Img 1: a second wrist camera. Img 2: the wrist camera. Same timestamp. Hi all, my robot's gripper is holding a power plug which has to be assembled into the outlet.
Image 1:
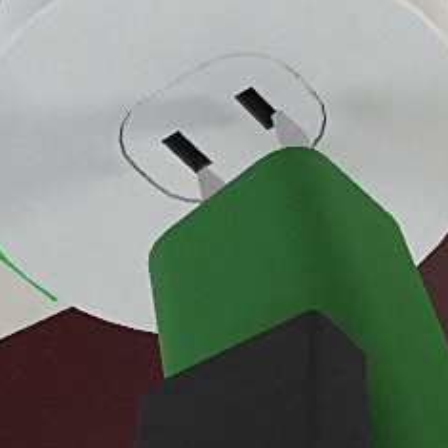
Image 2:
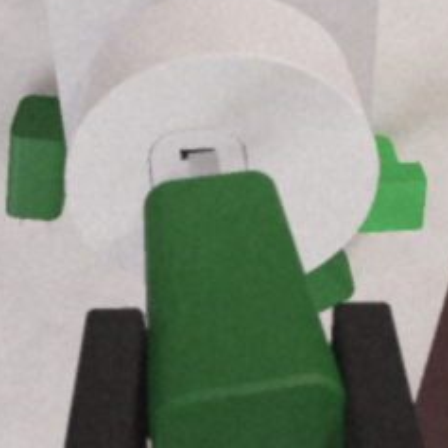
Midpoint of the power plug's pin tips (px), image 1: (251, 150)
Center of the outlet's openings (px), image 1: (223, 130)
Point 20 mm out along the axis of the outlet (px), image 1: (221, 252)
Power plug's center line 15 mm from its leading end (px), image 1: (276, 239)
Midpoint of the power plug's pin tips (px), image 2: (203, 179)
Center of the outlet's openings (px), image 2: (198, 175)
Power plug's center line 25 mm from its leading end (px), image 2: (218, 262)
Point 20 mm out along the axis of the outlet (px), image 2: (199, 250)
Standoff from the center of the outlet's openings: 0.52 cm
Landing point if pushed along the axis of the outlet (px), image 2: (203, 162)
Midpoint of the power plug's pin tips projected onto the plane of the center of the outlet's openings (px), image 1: (251, 122)

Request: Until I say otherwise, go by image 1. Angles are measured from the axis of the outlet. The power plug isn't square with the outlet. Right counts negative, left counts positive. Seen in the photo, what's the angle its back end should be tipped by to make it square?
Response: 11°

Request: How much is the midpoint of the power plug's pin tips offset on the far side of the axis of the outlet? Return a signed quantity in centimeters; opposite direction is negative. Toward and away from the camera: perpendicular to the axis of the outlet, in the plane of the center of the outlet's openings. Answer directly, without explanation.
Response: -0.13

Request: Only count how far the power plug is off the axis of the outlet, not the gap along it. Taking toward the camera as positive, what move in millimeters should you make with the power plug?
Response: -1.3 mm

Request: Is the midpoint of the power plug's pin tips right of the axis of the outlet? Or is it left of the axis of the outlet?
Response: Right

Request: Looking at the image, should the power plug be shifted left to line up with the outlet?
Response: Yes

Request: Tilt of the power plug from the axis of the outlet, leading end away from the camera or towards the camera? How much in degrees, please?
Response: 1° away
